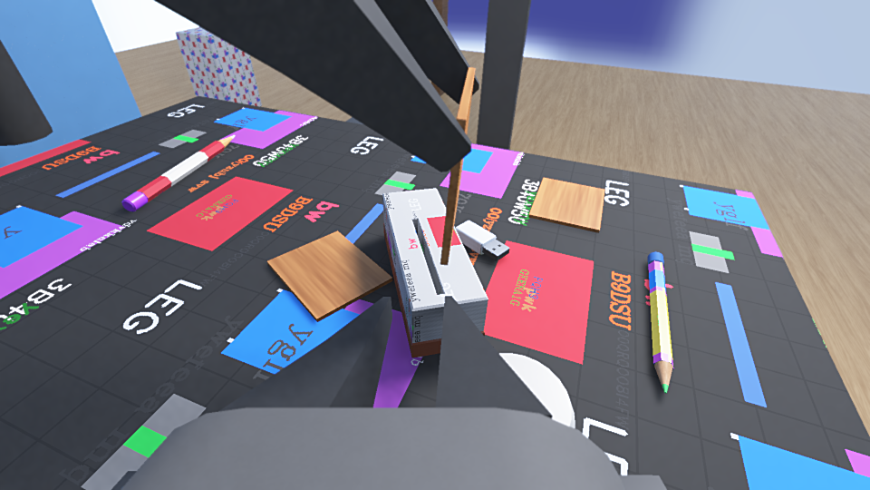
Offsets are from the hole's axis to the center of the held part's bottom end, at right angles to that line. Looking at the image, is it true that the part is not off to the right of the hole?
No

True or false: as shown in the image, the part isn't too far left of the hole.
True

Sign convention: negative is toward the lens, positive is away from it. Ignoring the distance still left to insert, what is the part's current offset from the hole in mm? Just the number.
-27.1

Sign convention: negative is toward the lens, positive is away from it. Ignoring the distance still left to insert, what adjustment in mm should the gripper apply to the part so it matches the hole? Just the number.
27.1

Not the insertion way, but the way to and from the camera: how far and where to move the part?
27.1 mm farther from the camera

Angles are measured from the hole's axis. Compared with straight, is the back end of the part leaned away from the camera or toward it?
Away from the camera

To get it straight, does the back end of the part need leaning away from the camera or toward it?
Toward the camera

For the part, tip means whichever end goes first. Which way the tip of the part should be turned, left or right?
It should be turned to the right.

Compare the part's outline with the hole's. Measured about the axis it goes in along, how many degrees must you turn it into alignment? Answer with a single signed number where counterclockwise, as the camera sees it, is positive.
+20 degrees

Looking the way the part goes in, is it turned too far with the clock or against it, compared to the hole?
With it

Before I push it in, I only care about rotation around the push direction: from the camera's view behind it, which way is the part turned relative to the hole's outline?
Clockwise
